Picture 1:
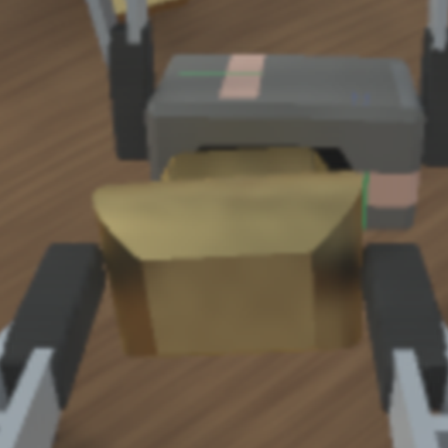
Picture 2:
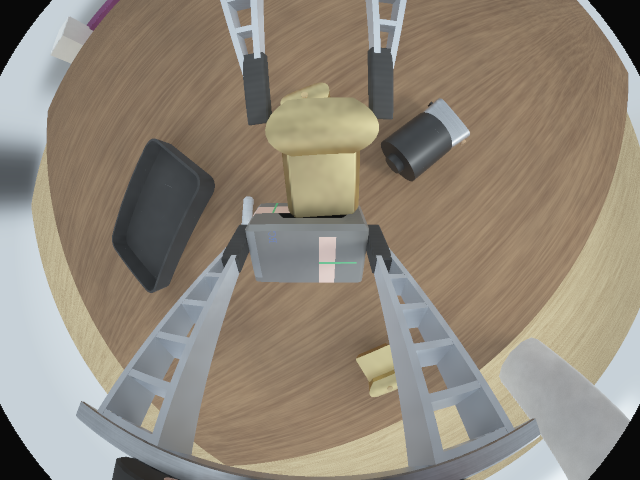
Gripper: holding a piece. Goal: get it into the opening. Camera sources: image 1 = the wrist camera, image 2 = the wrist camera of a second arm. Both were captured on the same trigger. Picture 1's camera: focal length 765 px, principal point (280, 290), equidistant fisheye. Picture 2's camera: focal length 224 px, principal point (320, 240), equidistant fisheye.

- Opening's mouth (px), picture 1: (269, 158)
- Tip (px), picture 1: (243, 160)
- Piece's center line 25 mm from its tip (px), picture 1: (238, 219)
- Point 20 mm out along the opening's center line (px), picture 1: (264, 208)
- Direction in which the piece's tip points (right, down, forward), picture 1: [-0.01, -0.54, 0.84]
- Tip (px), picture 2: (324, 213)
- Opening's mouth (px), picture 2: (313, 215)
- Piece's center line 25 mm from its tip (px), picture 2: (322, 160)
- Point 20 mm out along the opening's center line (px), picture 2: (312, 172)
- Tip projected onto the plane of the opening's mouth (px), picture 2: (324, 214)
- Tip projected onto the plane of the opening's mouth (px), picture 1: (243, 158)

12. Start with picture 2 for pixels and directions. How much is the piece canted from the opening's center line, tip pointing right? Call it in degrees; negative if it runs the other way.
3

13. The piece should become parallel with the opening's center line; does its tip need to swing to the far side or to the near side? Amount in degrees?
Near side, 3 degrees

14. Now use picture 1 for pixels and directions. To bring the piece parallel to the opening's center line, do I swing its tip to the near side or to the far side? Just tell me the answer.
Near side

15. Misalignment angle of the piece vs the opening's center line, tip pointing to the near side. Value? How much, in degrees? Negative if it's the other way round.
-3

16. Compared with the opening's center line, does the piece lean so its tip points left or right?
Left

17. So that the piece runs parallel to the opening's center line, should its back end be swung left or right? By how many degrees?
Left, 2 degrees

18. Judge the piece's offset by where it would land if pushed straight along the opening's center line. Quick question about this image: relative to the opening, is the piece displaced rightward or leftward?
It's displaced leftward.
